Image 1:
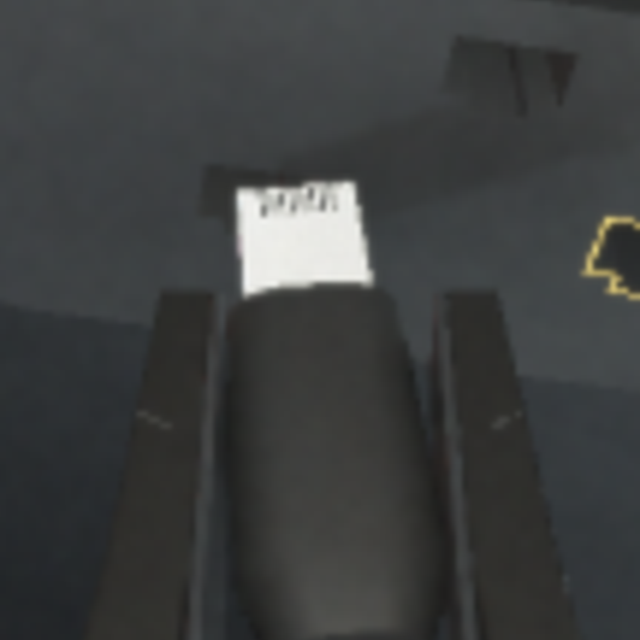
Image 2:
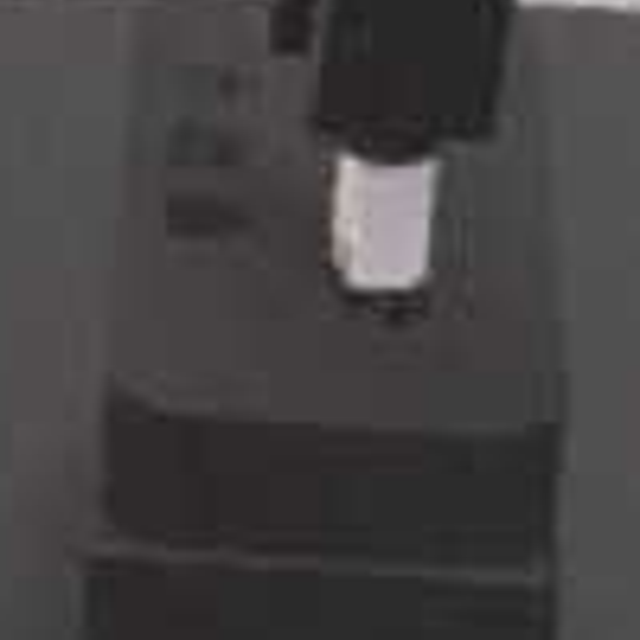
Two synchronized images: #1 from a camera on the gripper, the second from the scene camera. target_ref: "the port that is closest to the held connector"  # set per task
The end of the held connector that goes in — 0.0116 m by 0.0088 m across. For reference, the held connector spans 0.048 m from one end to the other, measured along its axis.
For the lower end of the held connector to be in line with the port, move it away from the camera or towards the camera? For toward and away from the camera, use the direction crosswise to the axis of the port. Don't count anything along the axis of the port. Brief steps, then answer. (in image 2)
Image 2: tip at (371, 273), port at (378, 302)
Image 1: tip at (295, 209), port at (259, 197)
Let g be the gap along the axis, d the offset away from image 2's camera, and s the offset to the right in image 2
s ≈ -1.0 mm
In image 2 it looks 3.2 mm out along the axis: 0.92 g + 0.4 d = 3.2
In image 1 it looks 3.7 mm across the axis (right is positive): 0.98 d - 0.18 s = 3.7
Solving: g = 1.9 mm, d = 3.6 mm
Answer: Towards
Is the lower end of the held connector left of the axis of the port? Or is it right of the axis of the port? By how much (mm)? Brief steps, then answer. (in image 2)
Tip at (371, 273), port at (378, 302)
Gap along the axis ≈ 1.9 mm
Pushed straight in, it lands at (370, 288)
Its miss has a component of 9.4 px left
Scale that way ≈ 8.97 px/mm
Offset = 9.4 / 8.97 = 1.0 mm
Answer: 1.0 mm left
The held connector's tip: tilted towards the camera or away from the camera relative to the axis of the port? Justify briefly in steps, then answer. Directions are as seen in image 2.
Tip at (371, 273)
10 mm back along its center line: (378, 187)
If it were straight, that would be at (378, 190)
The difference has a component of 3.5 px away from the camera
At about 3.48 px/mm, that's 3.5 / 3.48 = 1.0 mm
Its back end leans asin(1.0 / 10) = 6° that way, so its tip points towards the camera
Answer: Towards
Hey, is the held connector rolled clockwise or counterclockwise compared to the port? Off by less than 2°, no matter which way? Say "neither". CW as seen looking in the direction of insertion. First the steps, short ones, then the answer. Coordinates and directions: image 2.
Across its tip, its midline runs from (332, 273) to (409, 273)
Matched to the port, that would run from (332, 270) to (410, 275)
So it's rolled about 11° counterclockwise
Answer: Counterclockwise
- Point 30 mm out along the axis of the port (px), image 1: (250, 441)
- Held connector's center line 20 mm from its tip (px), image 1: (316, 366)
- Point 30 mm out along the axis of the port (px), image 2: (401, 51)
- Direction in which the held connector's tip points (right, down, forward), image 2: [-0.04, 0.92, 0.39]
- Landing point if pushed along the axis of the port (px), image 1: (295, 196)
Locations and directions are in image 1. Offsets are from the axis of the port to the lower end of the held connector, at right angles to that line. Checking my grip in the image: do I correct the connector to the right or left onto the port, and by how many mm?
Left, 3.7 mm
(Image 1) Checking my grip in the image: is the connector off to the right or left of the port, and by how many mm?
Right, 3.7 mm
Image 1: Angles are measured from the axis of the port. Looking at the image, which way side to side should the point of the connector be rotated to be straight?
Right
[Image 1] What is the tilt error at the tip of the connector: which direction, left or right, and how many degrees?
Left, 6°
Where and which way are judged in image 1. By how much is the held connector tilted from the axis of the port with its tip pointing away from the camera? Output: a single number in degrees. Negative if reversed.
-1
